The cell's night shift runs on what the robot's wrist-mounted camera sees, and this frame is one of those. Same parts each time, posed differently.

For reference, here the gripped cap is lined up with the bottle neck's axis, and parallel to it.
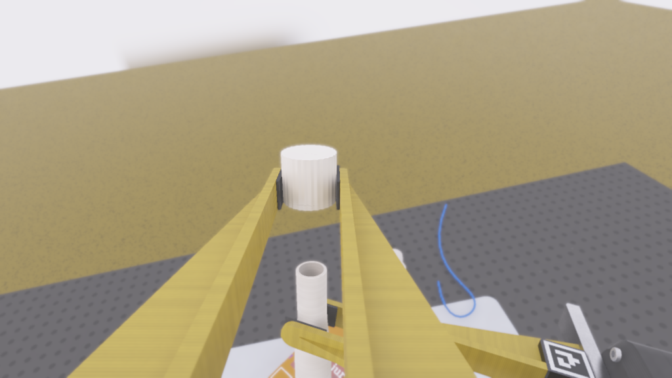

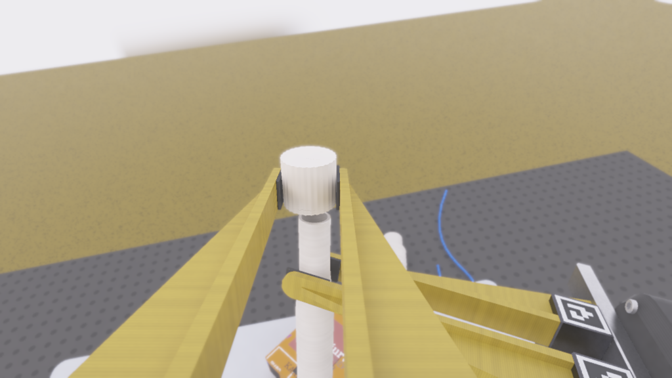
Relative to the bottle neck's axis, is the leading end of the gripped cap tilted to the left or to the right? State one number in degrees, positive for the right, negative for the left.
1
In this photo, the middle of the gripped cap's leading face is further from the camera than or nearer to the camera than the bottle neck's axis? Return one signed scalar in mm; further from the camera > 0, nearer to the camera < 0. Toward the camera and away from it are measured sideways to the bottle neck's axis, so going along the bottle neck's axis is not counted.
-1
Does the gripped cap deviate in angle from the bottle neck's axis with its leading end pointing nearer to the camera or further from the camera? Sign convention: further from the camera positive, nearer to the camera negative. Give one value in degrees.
5
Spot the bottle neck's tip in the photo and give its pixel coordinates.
(314, 216)
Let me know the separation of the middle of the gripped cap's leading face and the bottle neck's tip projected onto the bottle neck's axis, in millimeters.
6 mm

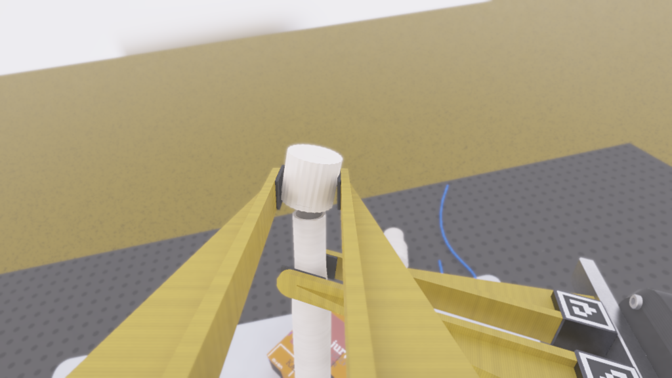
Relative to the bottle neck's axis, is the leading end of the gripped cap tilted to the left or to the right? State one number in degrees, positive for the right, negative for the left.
-11
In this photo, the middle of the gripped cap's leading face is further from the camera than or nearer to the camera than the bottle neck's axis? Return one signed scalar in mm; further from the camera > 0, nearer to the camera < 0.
1
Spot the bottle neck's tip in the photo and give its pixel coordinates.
(309, 213)
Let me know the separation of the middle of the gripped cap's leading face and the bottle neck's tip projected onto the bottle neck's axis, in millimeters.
5 mm

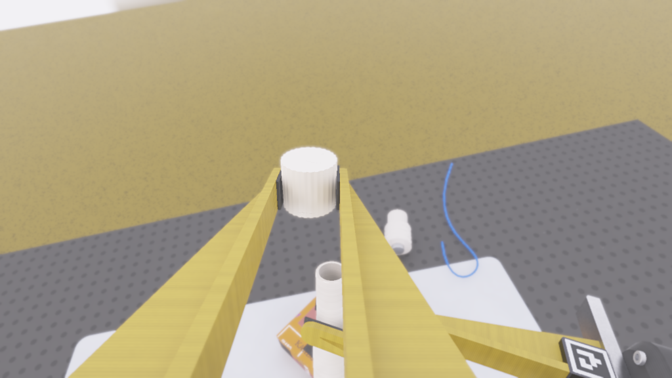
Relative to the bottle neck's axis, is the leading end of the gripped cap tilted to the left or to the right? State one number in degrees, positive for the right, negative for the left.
-1
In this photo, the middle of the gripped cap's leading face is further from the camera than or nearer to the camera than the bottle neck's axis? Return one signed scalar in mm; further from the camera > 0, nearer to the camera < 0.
9
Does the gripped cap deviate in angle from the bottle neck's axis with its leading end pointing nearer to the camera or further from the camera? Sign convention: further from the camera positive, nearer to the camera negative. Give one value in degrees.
2
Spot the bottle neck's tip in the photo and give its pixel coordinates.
(331, 271)
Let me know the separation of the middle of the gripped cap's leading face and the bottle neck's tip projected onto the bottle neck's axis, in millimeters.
25 mm
